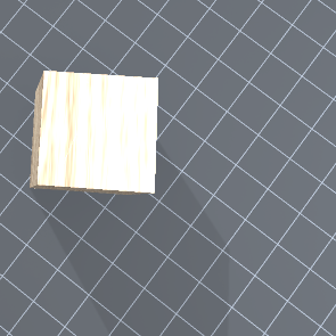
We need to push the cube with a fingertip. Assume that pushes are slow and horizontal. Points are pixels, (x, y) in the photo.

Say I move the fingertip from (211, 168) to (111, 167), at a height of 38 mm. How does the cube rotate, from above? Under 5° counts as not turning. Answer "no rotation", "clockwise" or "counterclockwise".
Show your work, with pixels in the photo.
In the photo, it goes mostly left.
The center of mass is at (88, 137). Projected to the push's height, it's at (95, 133).
The push's line passes below the center of mass.
Pushing left, below the center of mass, turns it clockwise.
Answer: clockwise
